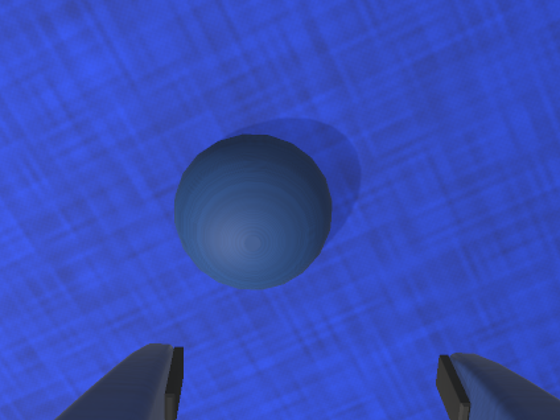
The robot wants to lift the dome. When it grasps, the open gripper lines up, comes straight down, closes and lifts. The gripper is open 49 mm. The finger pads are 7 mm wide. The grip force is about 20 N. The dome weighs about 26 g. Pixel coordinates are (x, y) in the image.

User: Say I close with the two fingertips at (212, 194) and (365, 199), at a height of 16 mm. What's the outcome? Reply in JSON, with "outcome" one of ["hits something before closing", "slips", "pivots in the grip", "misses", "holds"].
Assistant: {"outcome": "hits something before closing"}
